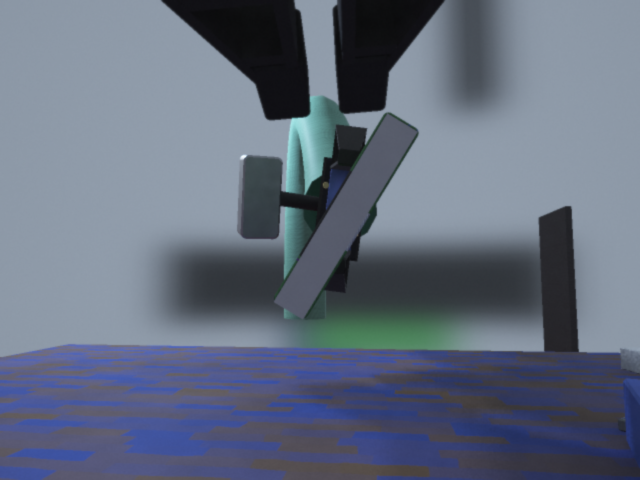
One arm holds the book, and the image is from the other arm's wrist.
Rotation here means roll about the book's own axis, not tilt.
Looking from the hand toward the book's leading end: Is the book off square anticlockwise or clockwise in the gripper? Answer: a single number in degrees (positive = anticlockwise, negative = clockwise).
24
